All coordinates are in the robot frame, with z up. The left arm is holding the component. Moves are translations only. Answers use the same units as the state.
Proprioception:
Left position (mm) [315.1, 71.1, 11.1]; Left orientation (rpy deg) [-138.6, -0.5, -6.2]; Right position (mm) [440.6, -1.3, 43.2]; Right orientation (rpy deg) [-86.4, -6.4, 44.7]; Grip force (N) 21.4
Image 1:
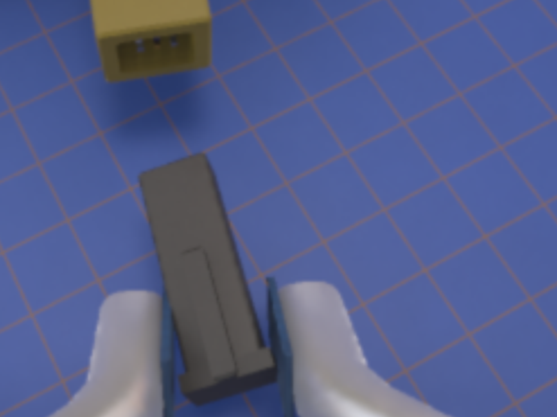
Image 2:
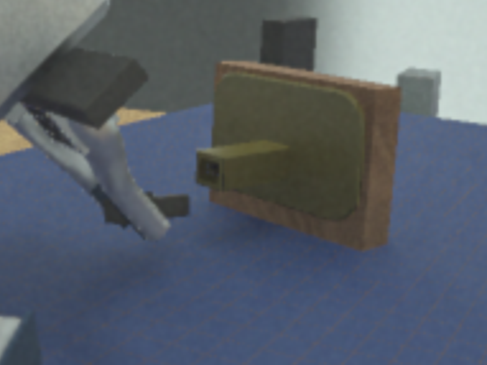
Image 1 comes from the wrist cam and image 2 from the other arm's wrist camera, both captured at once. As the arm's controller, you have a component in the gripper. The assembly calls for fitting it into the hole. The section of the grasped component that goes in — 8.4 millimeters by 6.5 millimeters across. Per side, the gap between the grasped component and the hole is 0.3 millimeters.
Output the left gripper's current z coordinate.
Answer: 11.1
